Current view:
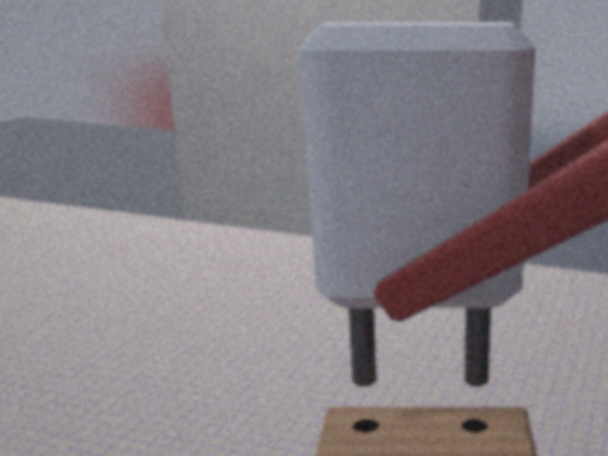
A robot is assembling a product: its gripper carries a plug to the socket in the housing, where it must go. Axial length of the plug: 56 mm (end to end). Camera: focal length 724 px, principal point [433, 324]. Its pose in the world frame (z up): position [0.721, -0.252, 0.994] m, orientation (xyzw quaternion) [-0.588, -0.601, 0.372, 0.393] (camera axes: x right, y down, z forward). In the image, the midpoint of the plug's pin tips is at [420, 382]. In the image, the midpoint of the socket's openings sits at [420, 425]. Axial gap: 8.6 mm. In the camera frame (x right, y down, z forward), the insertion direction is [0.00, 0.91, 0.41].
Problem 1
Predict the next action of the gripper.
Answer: It's lined up and straight, so push it straight in.
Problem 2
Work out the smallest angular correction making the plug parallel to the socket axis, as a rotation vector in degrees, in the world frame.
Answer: [0, 0, 0]
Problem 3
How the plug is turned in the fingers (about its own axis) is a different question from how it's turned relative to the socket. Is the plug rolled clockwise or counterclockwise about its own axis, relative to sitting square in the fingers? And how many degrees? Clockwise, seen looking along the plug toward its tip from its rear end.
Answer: 14° counterclockwise
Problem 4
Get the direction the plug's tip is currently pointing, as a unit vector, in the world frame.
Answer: [0.00, 0.03, -1.00]
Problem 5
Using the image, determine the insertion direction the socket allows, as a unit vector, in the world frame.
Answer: [0.00, 0.04, -1.00]
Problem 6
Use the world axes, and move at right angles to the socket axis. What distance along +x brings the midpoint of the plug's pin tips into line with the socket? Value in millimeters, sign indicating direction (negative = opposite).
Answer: 0.0
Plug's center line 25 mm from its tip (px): [419, 241]
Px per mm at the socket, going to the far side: 3.1
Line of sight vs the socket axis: 58°
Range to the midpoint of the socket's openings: 12.8 cm
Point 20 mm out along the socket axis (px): [419, 321]
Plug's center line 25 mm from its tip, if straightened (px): [419, 241]
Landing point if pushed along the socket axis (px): [420, 425]
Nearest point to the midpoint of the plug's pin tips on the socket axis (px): [419, 382]
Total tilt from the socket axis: 0°
